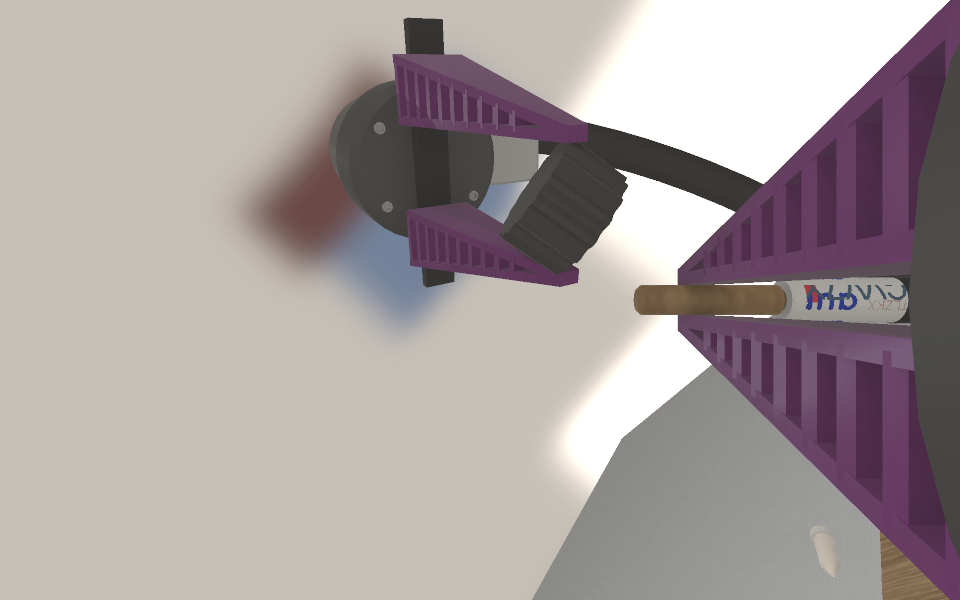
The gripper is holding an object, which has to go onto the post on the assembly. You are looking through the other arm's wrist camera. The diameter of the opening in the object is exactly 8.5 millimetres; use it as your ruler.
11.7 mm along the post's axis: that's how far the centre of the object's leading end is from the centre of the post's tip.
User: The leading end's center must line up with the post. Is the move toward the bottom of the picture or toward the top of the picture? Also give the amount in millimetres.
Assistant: down, 21 mm

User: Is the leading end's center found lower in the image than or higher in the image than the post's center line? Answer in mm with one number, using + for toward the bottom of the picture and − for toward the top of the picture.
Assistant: -21

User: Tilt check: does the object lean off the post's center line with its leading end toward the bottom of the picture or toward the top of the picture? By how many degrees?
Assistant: down, 33°

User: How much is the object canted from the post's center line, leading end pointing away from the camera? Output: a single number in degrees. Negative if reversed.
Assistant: 11

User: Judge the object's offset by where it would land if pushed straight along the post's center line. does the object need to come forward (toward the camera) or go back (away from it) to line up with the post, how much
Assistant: forward, 11 mm

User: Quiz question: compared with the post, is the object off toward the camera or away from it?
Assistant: Away from it

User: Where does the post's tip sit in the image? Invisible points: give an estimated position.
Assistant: (636, 300)

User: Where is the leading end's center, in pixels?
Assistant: (587, 225)

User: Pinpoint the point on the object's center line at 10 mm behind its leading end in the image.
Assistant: (560, 206)

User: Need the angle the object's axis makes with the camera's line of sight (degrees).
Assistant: 75°

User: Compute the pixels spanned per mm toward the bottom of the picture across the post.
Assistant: 3.6

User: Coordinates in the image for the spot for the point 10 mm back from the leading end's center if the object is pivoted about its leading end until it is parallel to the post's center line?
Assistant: (553, 226)

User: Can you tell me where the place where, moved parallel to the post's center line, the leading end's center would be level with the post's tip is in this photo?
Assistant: (628, 225)

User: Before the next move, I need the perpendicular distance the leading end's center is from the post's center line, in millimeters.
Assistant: 24 mm
